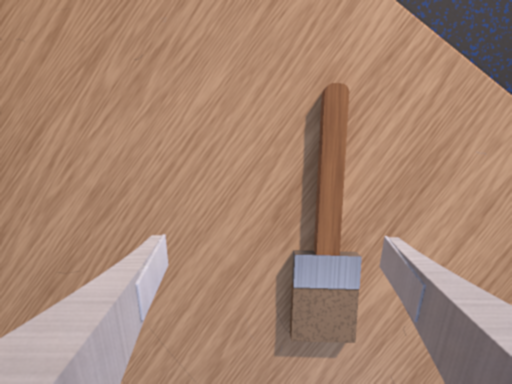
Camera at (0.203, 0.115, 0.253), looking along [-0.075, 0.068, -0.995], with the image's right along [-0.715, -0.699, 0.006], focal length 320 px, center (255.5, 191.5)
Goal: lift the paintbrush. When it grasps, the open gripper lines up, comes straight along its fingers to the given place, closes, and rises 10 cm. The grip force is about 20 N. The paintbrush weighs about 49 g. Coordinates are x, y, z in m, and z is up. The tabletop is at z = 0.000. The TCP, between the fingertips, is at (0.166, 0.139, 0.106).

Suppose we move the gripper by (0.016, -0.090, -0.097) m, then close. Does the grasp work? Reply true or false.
true

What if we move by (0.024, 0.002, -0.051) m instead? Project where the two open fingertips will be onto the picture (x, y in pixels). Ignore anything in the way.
(158, 201) and (320, 203)

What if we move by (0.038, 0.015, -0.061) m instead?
(134, 199) and (288, 200)

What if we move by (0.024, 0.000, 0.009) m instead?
(121, 218) and (352, 220)

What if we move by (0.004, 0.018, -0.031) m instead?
(156, 251) and (333, 252)

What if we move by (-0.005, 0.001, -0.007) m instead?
(176, 254) and (381, 256)

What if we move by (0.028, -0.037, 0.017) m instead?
(165, 150) and (416, 152)

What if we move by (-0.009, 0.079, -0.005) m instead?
(76, 369) and (276, 370)

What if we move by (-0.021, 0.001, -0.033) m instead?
(207, 260) and (381, 261)
